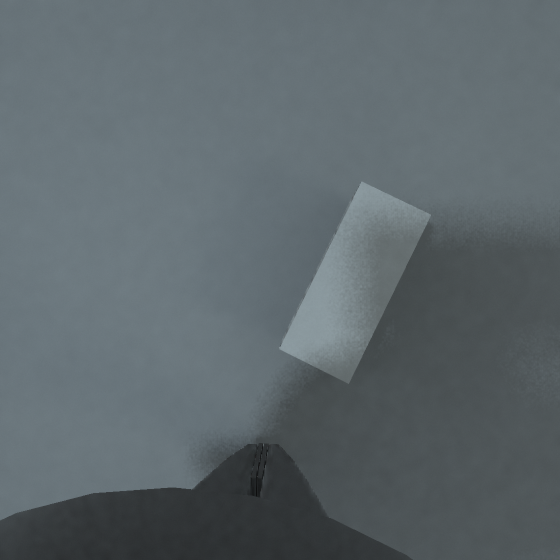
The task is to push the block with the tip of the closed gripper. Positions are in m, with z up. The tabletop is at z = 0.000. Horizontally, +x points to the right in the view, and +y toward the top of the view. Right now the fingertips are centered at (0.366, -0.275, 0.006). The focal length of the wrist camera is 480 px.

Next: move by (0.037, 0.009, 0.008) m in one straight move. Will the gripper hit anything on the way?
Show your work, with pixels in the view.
Path of the gripper's tip: (263, 458) to (379, 439)
Height above the table: 0.006 m to 0.014 m
Nothing is in the way.
Answer: No

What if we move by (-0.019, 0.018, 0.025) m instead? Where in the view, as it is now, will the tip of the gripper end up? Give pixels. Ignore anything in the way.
(188, 425)

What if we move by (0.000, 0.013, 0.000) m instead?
(263, 417)
